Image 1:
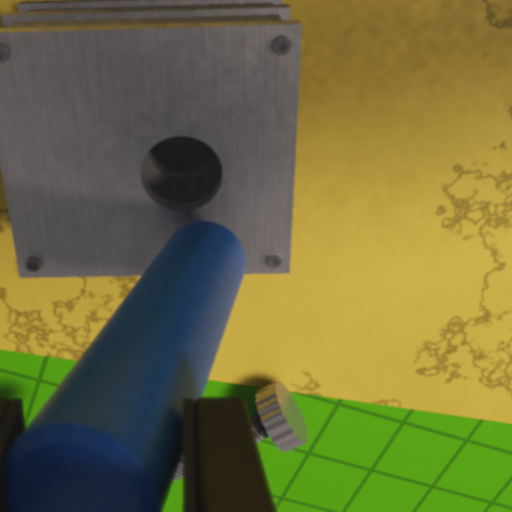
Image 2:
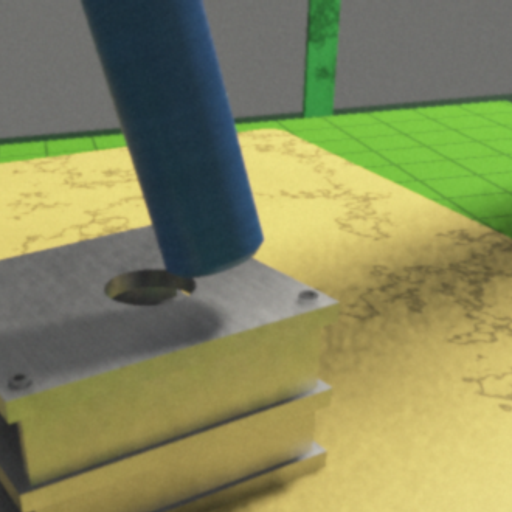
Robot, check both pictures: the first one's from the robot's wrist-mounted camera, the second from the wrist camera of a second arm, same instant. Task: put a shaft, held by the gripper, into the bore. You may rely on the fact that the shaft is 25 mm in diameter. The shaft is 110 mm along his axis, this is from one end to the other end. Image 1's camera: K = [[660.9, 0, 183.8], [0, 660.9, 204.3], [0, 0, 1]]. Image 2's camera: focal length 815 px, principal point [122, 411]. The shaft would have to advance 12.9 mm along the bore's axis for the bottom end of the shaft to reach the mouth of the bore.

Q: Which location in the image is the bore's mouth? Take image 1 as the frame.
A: [181, 174]
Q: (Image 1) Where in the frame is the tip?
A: [206, 258]
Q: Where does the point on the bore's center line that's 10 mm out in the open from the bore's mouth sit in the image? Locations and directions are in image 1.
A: [180, 188]
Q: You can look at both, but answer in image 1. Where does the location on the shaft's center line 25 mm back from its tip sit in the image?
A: [189, 289]
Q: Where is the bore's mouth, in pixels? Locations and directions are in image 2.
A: [149, 286]
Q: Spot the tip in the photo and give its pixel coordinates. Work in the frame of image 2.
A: [216, 260]
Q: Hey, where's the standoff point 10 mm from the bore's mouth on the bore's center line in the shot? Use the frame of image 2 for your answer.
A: [148, 251]
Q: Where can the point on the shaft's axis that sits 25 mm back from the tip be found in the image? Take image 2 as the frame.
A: [187, 160]
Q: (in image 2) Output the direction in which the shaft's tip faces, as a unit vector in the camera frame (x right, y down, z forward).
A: [0.32, 0.86, 0.41]
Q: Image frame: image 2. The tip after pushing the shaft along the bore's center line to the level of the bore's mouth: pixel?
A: [216, 308]
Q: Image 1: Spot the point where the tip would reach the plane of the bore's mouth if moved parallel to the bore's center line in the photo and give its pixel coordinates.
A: [205, 237]
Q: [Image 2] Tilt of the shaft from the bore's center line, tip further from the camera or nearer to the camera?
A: Nearer
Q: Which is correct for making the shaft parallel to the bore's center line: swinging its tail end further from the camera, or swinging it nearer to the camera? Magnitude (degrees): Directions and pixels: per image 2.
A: 5 degrees nearer
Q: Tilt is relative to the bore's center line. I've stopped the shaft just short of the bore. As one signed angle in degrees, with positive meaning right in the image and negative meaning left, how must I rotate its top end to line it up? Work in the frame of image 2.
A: 15°
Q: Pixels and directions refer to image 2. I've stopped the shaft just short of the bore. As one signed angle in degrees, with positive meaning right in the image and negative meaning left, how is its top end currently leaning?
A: -15°
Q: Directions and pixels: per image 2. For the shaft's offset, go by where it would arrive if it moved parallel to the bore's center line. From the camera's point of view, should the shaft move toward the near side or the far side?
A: Toward the far side.
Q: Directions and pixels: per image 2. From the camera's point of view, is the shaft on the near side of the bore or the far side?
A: The near side.
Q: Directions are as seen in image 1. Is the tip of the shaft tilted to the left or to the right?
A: The tip is tilted to the right.
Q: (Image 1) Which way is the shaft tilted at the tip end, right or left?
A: Right
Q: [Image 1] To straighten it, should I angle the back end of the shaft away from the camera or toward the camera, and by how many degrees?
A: Away from the camera, 12 degrees
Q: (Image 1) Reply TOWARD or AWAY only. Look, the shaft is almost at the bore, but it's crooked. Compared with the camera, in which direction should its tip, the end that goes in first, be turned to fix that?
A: TOWARD
